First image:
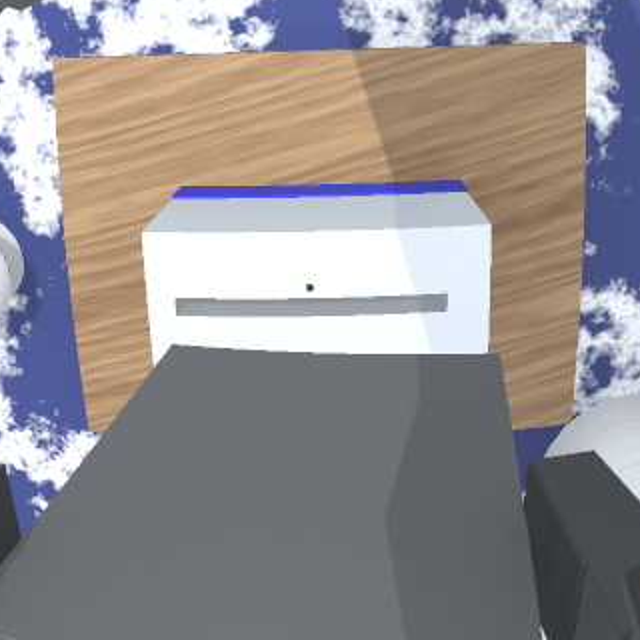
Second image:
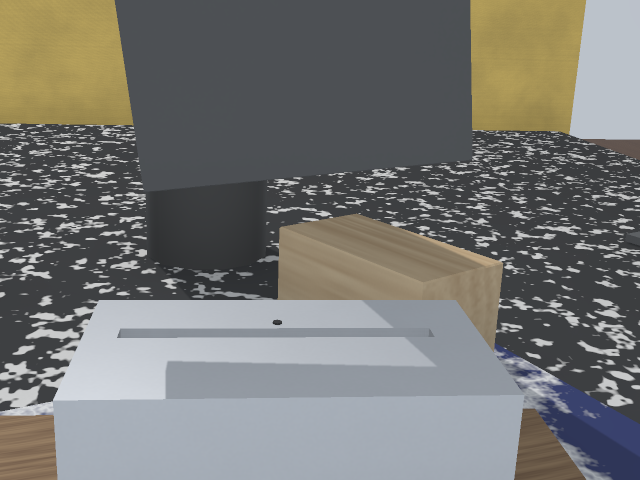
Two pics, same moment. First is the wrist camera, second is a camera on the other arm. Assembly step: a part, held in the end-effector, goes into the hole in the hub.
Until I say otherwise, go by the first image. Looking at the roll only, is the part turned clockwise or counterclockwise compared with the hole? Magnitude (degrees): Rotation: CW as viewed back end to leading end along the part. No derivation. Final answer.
0°
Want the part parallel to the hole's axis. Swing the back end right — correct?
Yes
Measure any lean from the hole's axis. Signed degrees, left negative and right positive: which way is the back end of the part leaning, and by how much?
-7°
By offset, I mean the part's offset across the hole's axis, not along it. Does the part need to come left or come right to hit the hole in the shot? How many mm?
Left, 5.4 mm
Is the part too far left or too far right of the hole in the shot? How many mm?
Right, 5.4 mm
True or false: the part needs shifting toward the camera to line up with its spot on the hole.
False
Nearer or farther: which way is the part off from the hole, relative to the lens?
Nearer
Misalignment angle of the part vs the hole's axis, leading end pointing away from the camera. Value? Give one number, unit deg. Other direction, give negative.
-2
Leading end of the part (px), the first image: (331, 362)
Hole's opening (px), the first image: (310, 307)
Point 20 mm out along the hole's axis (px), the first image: (307, 340)
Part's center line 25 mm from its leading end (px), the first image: (312, 427)
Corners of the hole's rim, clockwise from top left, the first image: (174, 297), (447, 293), (447, 311), (176, 315)
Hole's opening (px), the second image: (278, 332)
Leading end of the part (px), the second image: (309, 173)
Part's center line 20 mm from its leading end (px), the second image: (301, 73)
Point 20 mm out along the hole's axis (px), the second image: (280, 242)
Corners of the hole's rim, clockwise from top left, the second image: (120, 328), (429, 327), (434, 336), (116, 337)
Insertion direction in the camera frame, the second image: [-0.04, 0.96, 0.28]
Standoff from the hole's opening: 3.41 cm
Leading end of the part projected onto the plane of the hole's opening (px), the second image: (304, 330)
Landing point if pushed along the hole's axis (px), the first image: (333, 302)
